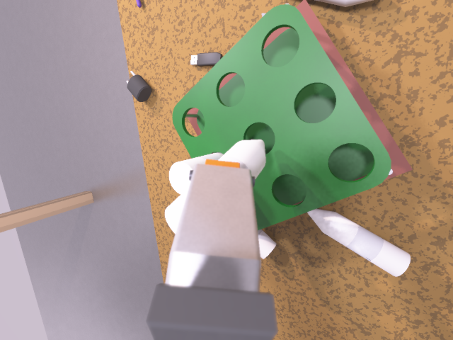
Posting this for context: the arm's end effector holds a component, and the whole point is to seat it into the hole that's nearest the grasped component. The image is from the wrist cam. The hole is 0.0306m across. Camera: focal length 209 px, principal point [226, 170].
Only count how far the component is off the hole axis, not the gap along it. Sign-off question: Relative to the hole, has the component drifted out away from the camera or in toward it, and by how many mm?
In toward the camera, 6 mm
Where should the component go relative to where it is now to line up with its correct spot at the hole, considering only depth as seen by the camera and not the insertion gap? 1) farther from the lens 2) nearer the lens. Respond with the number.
1
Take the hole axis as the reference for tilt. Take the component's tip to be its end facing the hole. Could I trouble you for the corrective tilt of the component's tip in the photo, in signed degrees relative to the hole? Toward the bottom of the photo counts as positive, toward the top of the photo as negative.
+18°
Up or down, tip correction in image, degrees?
Down 18°
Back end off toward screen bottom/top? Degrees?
Toward screen bottom, 18°
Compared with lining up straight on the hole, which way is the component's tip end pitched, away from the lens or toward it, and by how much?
Toward the lens, 7°
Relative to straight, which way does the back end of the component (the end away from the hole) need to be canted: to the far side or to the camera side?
Camera side
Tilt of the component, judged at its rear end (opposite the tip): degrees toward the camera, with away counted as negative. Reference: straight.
-7°
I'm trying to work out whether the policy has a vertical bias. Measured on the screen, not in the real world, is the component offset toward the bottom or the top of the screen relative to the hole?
Bottom
